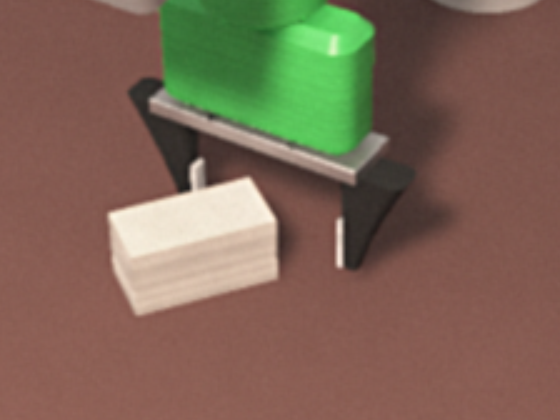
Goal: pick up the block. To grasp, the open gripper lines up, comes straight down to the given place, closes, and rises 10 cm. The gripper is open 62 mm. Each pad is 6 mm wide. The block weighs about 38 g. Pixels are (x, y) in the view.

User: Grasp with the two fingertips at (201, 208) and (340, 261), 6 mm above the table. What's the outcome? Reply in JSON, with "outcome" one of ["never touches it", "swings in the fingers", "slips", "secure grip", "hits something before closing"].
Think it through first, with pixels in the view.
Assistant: Way in: clear.
The fingers overlap it by 21 mm from their tips.
They meet a corner or a slope.
That's too steep for friction to hold.
Answer: {"outcome": "slips"}
